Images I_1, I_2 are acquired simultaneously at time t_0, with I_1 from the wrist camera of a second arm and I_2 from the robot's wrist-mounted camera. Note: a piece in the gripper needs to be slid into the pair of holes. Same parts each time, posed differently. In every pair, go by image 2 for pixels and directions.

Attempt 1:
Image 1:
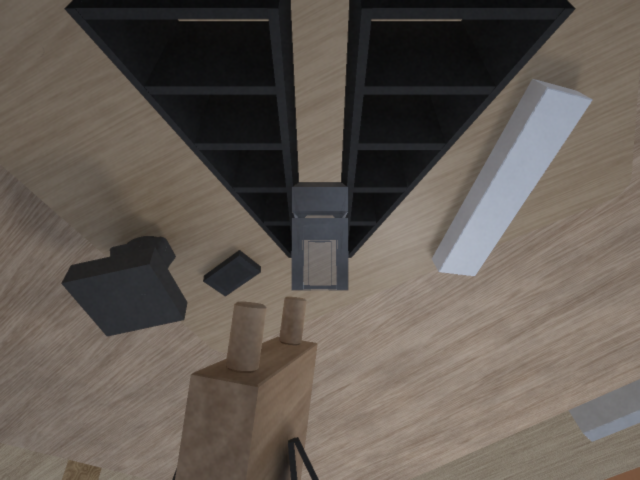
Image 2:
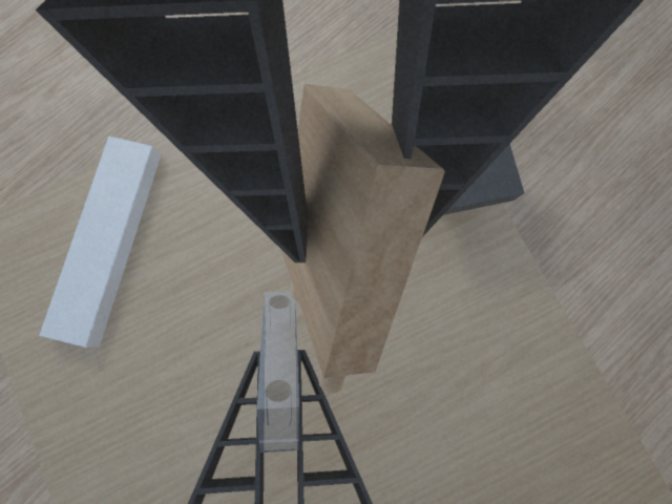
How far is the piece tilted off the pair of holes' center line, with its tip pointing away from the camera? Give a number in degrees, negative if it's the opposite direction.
-0.4

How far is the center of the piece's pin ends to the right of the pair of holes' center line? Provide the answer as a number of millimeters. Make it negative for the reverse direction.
+12

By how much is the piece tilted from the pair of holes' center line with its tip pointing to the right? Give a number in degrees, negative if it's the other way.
-7.1

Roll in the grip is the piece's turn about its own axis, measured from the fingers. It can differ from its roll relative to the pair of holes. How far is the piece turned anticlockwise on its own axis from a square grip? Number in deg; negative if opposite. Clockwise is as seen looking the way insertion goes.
+17.5

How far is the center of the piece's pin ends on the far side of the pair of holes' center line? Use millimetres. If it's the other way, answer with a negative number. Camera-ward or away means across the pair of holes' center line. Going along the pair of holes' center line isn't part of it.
-1

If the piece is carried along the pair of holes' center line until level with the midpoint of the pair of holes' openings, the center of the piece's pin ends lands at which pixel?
[313, 342]

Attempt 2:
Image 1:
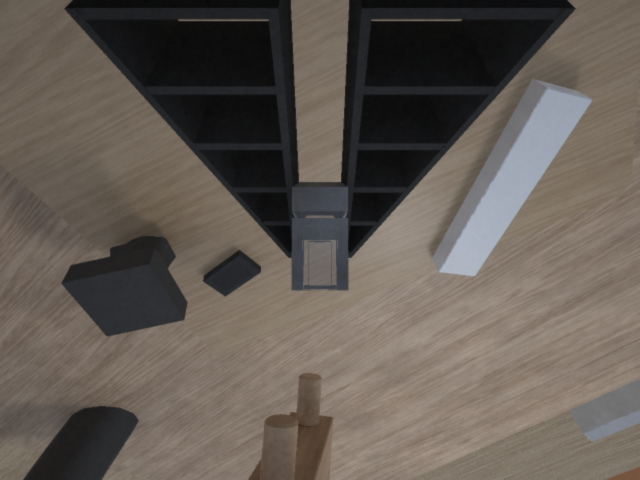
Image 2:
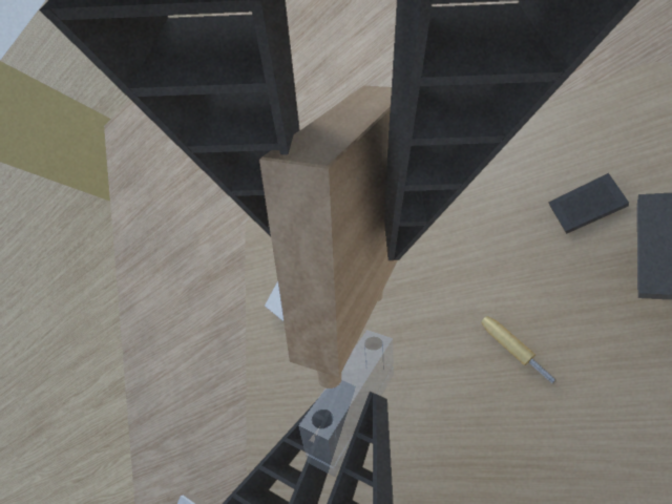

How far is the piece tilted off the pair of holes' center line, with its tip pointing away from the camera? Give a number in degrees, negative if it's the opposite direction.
+2.4

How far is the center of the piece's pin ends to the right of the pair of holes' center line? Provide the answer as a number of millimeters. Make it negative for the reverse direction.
+3

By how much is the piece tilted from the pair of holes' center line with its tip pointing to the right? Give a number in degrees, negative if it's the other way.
-3.3

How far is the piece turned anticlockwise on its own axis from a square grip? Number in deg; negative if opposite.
-22.4

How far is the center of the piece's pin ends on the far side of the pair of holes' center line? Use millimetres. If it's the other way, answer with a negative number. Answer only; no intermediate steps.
-6

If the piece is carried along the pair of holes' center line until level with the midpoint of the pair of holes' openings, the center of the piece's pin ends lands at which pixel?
[359, 388]

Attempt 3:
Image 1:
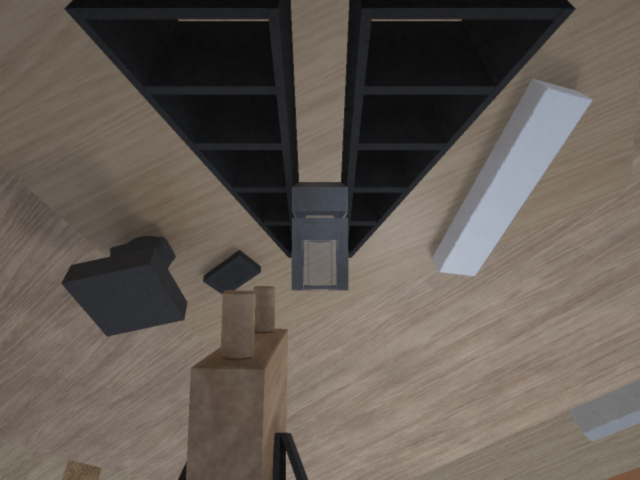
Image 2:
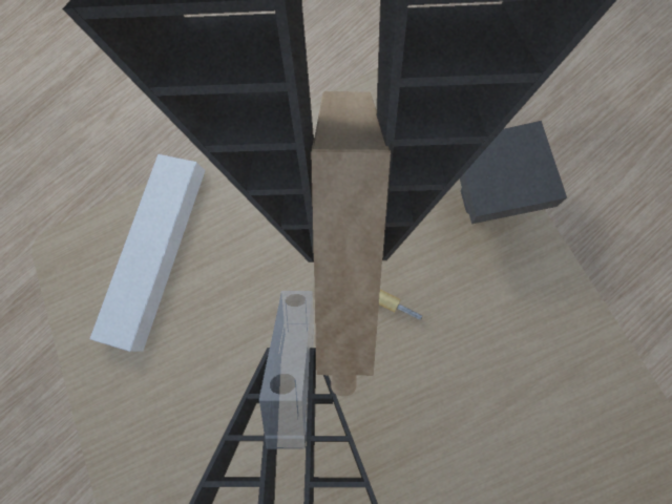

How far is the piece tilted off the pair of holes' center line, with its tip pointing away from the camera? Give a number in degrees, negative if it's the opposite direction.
+0.1

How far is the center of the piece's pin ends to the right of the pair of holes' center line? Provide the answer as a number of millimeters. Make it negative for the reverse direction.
+18

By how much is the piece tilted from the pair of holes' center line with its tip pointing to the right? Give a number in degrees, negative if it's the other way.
-0.8

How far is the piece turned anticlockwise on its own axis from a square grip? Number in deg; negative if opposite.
+0.1

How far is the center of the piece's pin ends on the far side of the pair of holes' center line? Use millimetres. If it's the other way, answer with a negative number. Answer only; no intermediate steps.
-3

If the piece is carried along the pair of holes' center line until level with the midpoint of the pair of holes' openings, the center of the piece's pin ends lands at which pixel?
[343, 340]

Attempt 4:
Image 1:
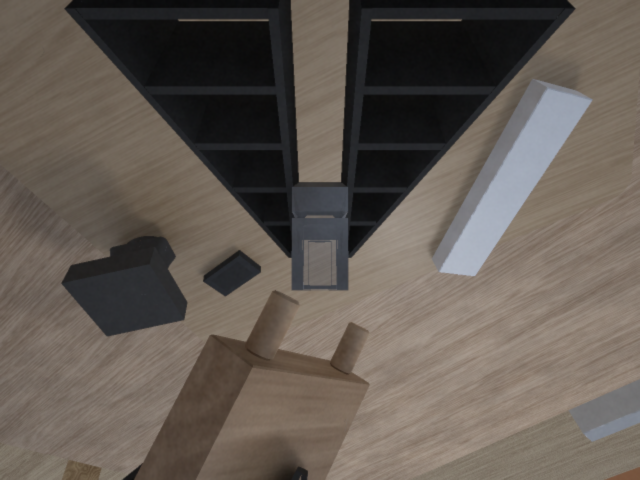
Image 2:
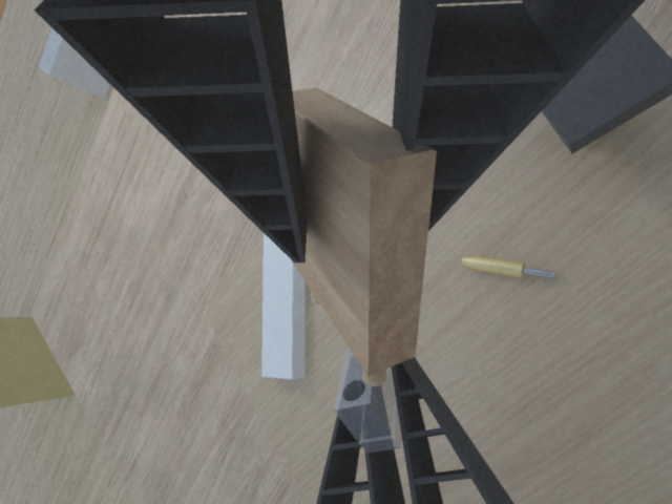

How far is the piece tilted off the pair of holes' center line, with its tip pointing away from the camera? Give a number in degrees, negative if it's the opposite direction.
+15.4

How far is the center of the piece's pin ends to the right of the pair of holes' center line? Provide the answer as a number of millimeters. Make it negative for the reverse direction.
-3

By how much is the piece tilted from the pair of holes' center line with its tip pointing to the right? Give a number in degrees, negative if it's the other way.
-22.1

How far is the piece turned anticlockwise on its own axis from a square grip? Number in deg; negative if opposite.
+25.6

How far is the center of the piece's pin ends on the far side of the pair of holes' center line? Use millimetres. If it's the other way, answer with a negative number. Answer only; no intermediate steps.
0

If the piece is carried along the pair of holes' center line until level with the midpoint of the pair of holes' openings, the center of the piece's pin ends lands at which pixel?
[354, 348]
